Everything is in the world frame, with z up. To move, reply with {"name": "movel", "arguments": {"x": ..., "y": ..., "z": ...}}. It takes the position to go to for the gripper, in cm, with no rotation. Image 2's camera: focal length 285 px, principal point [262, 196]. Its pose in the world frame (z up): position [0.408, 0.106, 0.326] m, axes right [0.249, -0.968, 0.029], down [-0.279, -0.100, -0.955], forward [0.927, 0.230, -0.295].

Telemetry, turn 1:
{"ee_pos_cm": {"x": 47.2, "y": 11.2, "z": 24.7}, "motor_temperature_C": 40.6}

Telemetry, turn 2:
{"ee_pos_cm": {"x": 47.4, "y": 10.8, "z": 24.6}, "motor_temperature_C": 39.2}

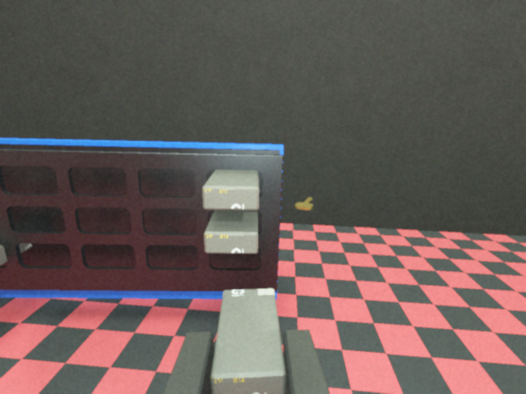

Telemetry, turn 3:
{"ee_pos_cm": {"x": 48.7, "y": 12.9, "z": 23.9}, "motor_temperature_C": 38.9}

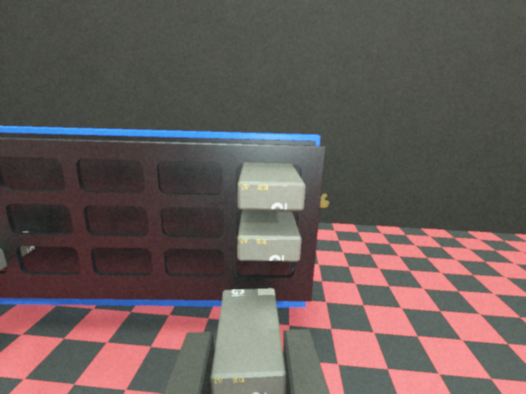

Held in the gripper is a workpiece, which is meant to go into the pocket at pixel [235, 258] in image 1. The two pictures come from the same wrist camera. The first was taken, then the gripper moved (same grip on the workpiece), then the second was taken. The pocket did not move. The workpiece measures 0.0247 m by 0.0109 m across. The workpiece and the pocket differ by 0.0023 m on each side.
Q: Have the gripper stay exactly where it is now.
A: {"name": "movel", "arguments": {"x": 48.7, "y": 12.9, "z": 23.9}}
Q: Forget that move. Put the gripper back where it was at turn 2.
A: {"name": "movel", "arguments": {"x": 47.4, "y": 10.8, "z": 24.6}}
